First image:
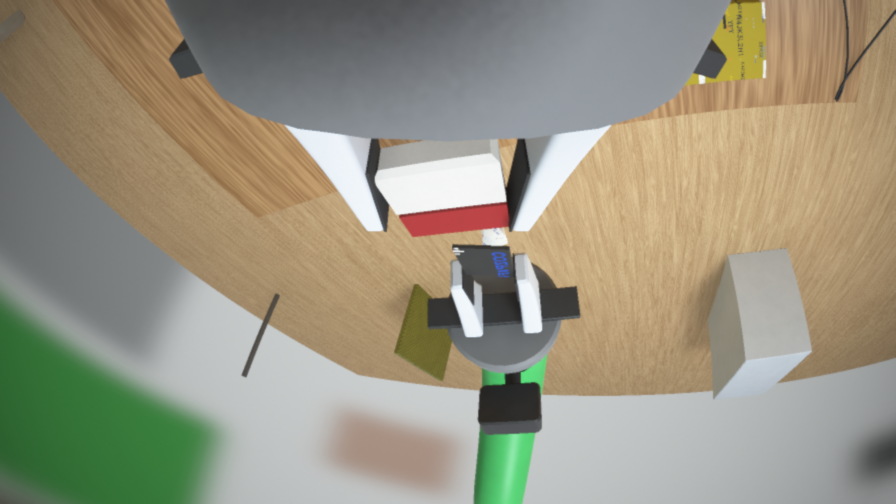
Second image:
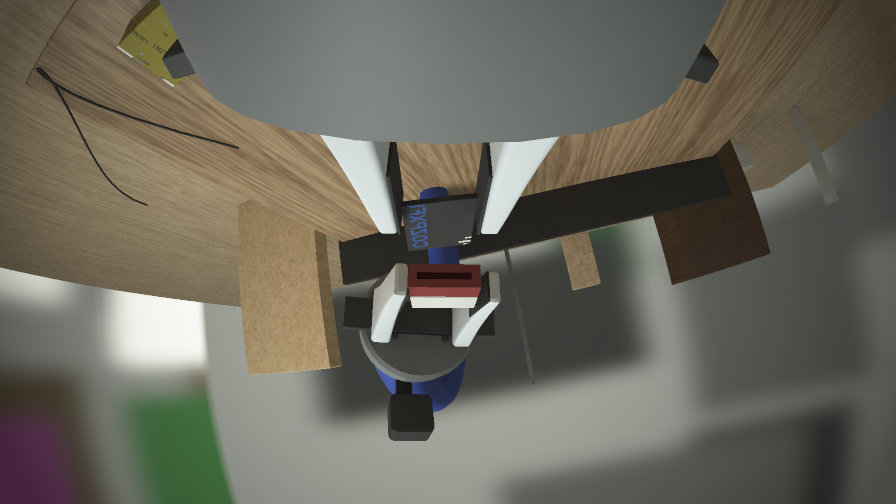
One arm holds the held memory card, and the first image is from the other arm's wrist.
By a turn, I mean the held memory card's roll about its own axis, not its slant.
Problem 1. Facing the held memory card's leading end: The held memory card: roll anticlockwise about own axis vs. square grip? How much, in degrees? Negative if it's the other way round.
-8.3

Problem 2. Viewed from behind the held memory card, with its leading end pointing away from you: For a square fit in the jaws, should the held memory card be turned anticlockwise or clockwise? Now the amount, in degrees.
8.3° clockwise

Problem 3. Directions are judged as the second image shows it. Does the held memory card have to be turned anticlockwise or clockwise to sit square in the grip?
Clockwise
